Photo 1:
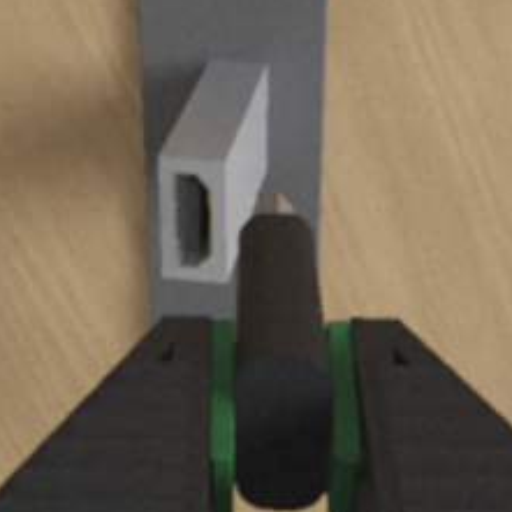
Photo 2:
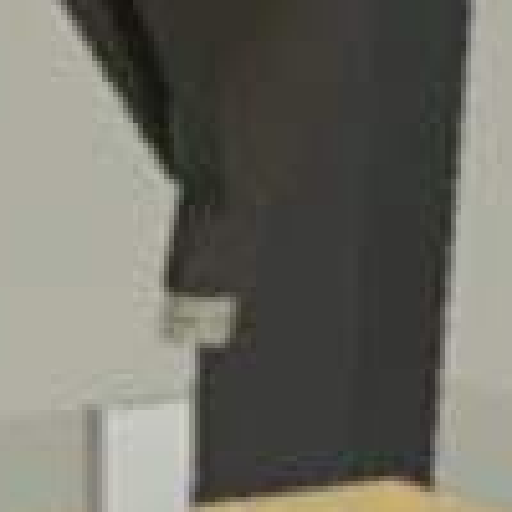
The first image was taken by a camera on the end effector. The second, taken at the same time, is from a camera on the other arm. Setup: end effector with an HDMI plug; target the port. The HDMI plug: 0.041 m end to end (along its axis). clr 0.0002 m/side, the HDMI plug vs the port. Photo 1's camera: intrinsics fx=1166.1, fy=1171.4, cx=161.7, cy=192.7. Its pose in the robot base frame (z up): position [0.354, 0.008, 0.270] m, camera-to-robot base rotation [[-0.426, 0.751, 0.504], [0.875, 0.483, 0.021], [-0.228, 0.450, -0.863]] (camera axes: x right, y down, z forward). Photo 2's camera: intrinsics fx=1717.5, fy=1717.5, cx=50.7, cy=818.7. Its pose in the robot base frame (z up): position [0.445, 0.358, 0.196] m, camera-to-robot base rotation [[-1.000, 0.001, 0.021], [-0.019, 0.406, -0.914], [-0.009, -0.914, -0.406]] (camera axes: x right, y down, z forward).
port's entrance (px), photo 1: [193, 221]
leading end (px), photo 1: [273, 244]
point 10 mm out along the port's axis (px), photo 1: [177, 258]
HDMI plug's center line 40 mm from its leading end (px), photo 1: [281, 429]
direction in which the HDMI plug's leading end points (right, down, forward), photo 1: [0.07, -0.38, 0.92]
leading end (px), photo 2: [194, 341]
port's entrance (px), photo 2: [136, 403]
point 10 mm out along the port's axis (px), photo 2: [137, 350]
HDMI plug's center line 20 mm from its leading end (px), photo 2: [214, 232]
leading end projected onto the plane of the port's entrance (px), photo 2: [192, 411]
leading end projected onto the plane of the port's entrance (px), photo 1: [288, 196]

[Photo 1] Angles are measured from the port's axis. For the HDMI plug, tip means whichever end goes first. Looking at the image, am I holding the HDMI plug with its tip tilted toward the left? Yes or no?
Yes

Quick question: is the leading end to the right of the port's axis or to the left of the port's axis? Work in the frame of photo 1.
right

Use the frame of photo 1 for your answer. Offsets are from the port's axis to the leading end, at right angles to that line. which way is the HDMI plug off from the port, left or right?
right

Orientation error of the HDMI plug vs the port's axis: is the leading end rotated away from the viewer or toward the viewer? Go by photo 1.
away

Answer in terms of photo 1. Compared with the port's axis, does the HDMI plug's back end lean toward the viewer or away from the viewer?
toward

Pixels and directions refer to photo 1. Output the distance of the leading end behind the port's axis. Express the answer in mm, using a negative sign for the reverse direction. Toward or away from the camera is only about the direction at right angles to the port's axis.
-8.7

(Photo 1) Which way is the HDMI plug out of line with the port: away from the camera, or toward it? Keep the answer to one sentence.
It is out of line toward the camera.
